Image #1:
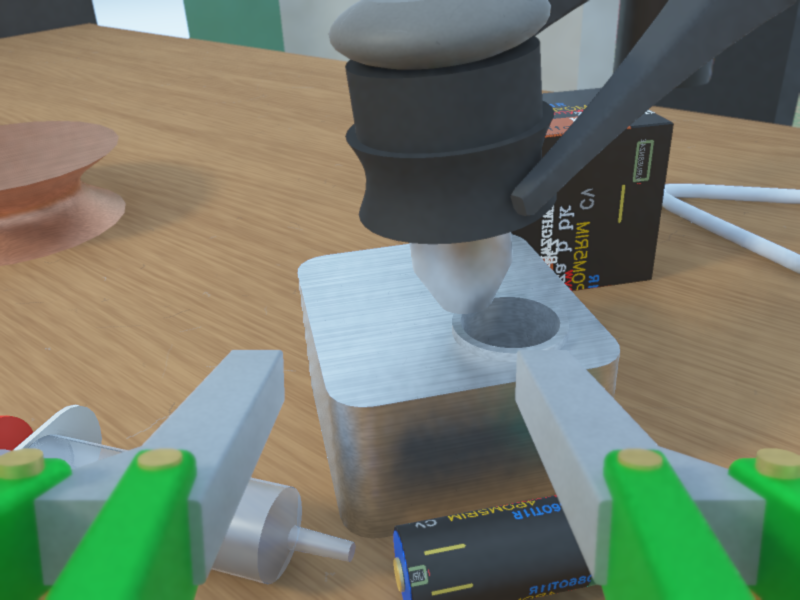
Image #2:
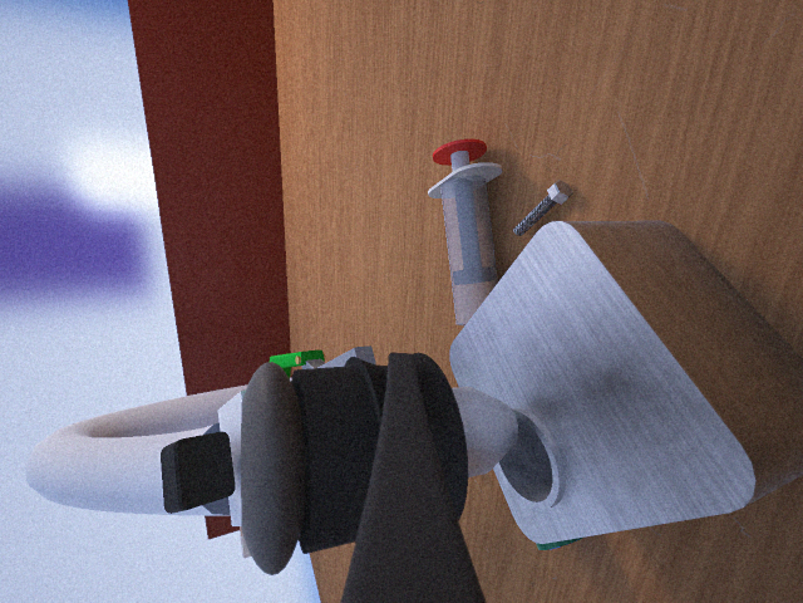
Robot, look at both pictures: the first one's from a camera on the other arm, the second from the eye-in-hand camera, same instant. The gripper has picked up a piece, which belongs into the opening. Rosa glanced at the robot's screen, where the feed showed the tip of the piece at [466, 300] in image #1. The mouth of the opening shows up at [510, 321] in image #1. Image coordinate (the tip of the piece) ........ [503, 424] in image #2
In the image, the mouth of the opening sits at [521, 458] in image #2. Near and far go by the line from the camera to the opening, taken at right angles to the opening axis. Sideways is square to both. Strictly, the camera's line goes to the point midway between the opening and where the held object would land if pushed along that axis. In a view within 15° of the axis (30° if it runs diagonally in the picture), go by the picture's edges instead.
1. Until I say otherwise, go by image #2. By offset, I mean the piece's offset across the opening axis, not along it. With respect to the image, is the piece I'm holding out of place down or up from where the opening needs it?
up
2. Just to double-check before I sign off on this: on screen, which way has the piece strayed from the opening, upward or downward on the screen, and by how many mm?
Upward, 10.8 mm
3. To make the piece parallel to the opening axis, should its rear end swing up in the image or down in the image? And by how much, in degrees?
5° down
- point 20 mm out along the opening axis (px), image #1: [512, 251]
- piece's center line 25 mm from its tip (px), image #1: [457, 211]
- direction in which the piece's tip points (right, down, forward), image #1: [0.13, 0.86, 0.49]
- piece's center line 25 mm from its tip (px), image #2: [432, 435]
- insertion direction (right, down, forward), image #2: [0.91, -0.09, 0.39]
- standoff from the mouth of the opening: 4.8 mm
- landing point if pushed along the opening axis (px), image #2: [515, 421]
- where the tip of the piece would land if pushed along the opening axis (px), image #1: [466, 316]
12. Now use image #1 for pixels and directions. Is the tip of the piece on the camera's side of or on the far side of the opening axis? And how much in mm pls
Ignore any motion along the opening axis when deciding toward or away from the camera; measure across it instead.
2.1 mm to the far side
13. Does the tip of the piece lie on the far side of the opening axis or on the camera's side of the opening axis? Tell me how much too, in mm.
2.1 mm to the far side
